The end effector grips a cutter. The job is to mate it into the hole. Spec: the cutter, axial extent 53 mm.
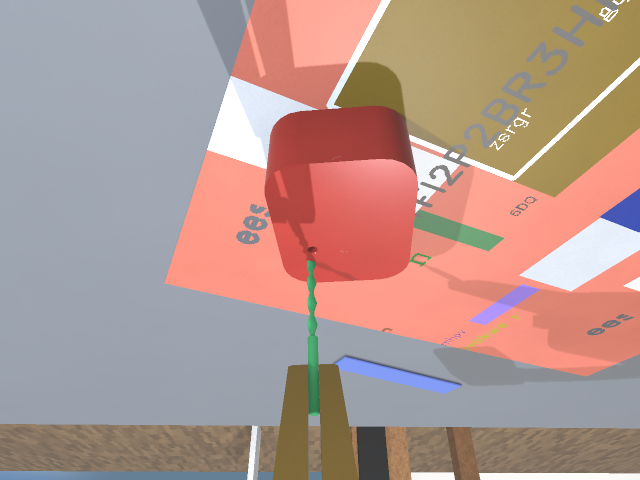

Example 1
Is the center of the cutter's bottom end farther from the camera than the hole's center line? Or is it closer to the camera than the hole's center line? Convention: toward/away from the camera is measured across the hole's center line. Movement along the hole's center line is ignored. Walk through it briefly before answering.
Leading end at (311, 262), hole at (312, 250)
Gap along the axis ≈ 0.5 mm
Pushed straight in, it lands at (311, 261)
Its miss has a component of 10.8 px farther from the camera
Scale that way ≈ 1.73 px/mm
Offset = 10.8 / 1.73 = 6.2 mm
Final answer: Farther

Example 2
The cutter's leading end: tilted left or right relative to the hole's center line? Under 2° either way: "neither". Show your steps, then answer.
Leading end at (311, 262)
50 mm back along its center line: (314, 404)
If it were straight, that would be at (309, 405)
The difference has a component of 4.7 px right
At about 3.56 px/mm, that's 4.7 / 3.56 = 1.3 mm
Its rear end leans asin(1.3 / 50) = 1° that way, so its leading end points left
Final answer: neither

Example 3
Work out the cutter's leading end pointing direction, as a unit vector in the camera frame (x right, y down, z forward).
[-0.03, -0.77, 0.63]

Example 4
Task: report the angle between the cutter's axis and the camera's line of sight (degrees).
53

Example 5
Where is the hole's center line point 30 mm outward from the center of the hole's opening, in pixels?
(311, 329)

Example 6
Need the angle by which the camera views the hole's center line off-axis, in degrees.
52
